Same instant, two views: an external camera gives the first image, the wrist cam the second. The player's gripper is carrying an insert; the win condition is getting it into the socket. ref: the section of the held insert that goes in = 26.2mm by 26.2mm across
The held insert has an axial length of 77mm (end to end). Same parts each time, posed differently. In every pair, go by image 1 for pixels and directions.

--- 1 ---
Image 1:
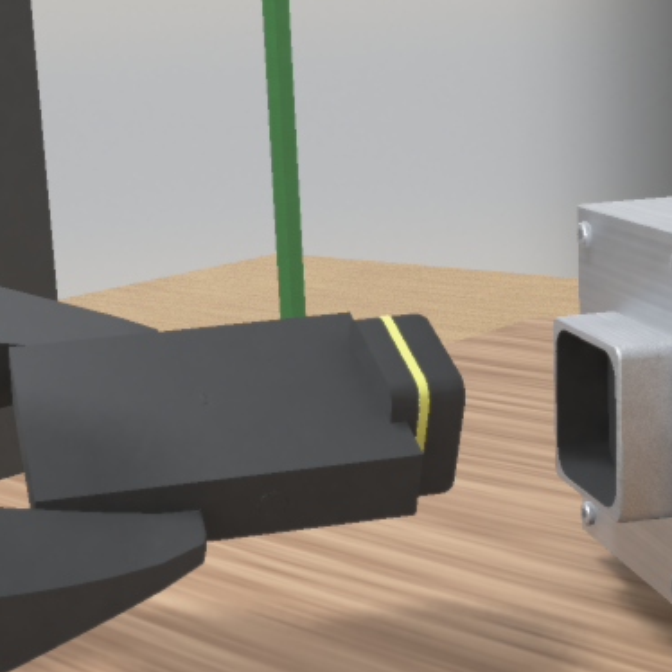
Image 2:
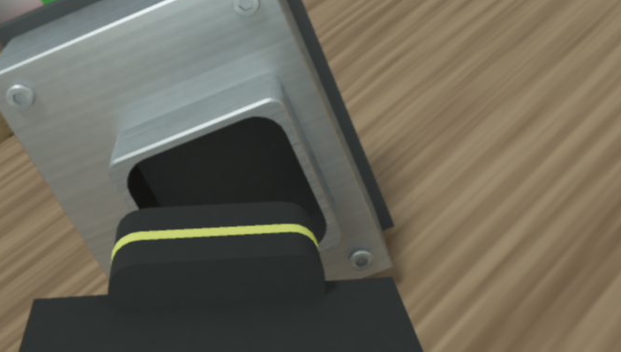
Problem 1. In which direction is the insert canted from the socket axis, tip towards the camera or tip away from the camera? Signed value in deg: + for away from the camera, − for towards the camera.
3
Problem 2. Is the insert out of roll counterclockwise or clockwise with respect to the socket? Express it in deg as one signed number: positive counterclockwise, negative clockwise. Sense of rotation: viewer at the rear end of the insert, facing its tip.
-23
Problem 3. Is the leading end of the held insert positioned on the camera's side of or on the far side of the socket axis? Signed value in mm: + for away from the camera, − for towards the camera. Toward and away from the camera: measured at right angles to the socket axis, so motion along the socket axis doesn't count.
-2.2
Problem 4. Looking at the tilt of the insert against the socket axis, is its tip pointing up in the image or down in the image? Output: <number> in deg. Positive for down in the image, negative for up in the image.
-1
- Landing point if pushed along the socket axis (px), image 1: [585, 386]

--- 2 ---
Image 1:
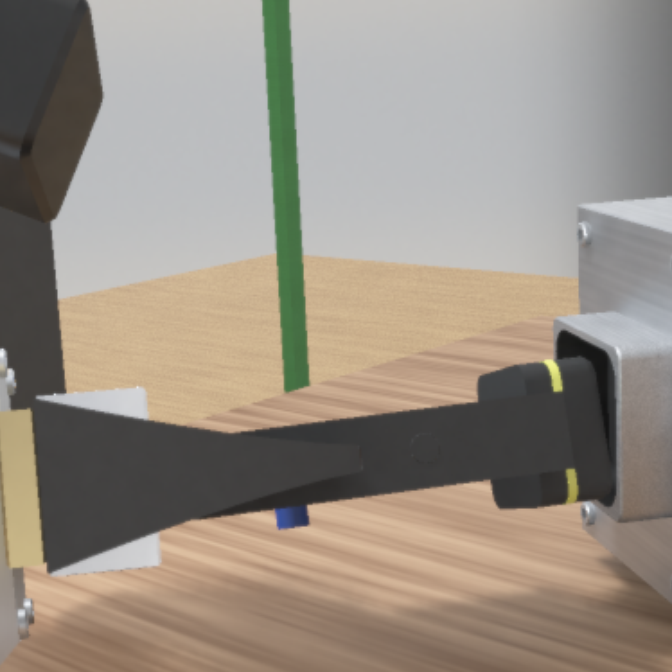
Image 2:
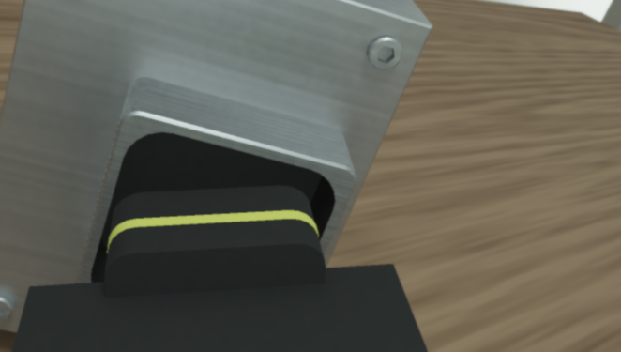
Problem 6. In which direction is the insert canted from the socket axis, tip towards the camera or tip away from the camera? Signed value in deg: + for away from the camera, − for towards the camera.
2
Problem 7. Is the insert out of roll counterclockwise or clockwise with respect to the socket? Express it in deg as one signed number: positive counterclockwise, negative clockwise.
18
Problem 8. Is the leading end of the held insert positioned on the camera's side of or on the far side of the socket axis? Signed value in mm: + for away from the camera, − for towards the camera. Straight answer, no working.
-0.4
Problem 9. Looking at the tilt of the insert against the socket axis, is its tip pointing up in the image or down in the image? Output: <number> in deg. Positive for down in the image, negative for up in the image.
-2
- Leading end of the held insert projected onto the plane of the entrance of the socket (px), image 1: [587, 429]

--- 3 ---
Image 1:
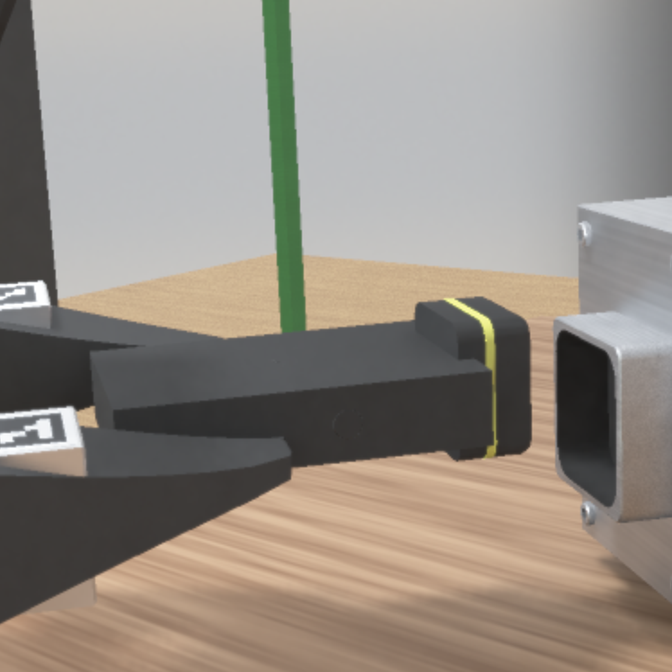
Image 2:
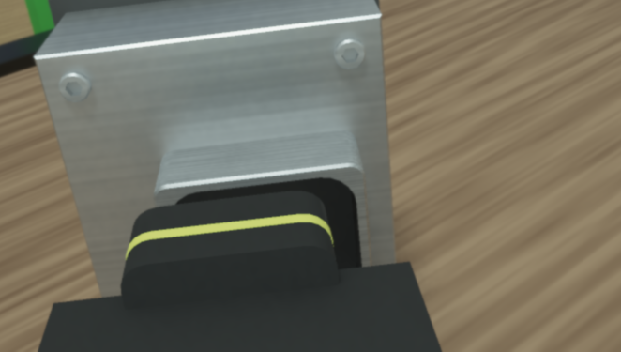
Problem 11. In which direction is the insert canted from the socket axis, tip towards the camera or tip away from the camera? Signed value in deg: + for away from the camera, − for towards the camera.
2
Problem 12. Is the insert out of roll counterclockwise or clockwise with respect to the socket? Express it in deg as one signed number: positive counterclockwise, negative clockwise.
-1
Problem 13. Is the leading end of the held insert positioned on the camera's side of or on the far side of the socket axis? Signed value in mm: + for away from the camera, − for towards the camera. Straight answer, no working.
1.3
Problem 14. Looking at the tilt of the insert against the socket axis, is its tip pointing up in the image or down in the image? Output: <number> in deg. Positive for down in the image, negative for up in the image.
0
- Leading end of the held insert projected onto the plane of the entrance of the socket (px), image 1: [576, 365]

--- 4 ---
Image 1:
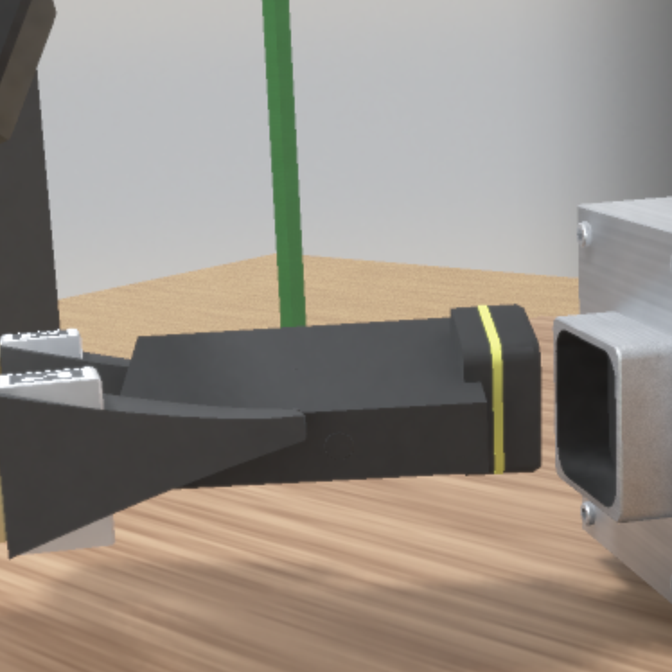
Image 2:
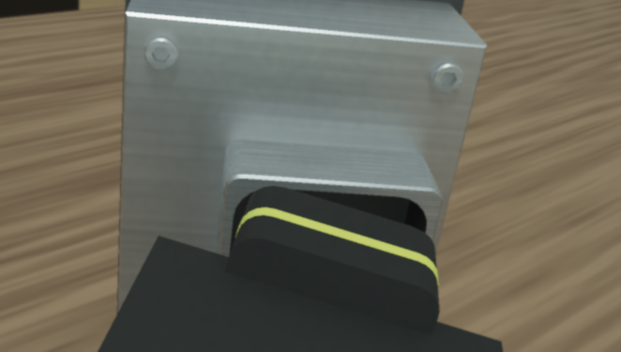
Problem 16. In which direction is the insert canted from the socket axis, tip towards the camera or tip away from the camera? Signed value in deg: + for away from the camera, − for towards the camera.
-11
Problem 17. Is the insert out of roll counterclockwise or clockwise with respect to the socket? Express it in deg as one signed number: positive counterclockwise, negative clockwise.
-8
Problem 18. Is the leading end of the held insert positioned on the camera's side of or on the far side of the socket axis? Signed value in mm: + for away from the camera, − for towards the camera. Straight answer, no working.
0.2
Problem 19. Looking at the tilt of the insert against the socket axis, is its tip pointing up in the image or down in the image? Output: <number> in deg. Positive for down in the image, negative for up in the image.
3
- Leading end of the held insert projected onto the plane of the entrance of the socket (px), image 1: [580, 381]

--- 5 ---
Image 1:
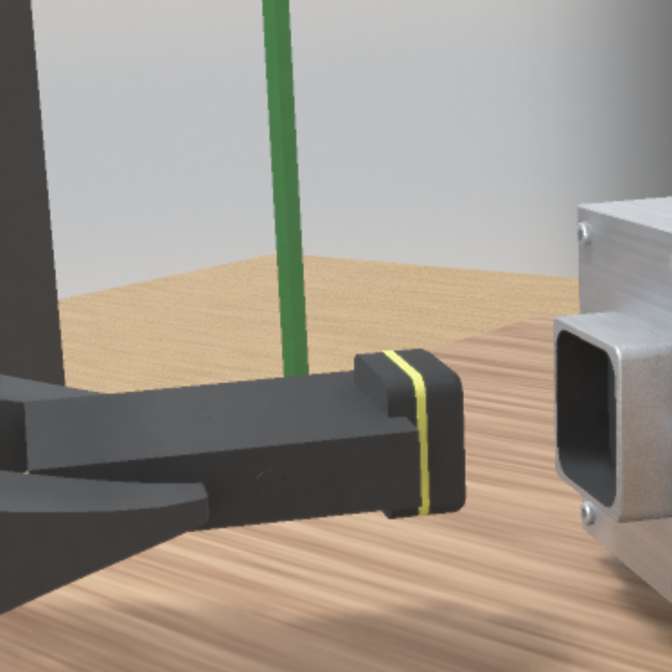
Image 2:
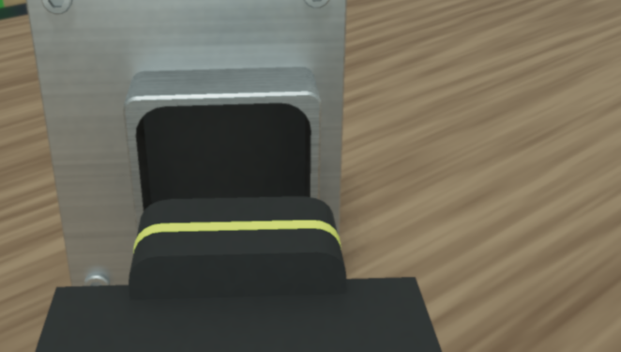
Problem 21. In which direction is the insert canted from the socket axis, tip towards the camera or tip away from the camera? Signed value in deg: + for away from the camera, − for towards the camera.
0
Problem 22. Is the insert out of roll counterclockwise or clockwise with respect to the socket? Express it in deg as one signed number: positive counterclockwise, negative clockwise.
-1
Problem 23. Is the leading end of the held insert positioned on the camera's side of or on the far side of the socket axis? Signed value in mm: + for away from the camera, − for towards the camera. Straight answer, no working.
-2.2
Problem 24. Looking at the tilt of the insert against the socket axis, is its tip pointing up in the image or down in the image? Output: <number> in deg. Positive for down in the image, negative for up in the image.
0
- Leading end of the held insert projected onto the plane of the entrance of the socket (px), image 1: [588, 412]

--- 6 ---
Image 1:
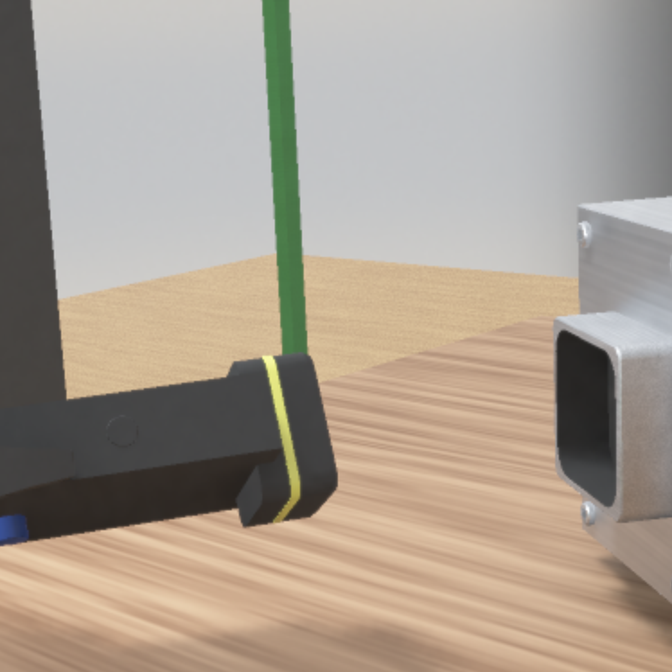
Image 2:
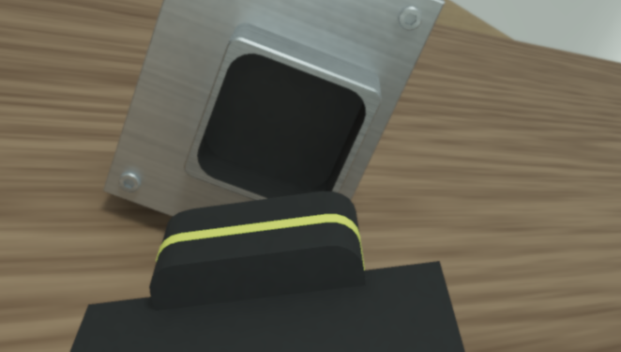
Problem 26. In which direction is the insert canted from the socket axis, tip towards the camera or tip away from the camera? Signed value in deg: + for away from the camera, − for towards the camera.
3
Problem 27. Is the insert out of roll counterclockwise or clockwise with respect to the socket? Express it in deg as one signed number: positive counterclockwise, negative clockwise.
30
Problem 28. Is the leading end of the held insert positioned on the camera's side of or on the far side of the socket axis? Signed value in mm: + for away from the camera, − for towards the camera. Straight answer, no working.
-2.9
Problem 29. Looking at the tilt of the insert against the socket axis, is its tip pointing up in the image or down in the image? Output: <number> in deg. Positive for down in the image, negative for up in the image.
-3
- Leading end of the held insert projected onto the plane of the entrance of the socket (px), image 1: [589, 407]
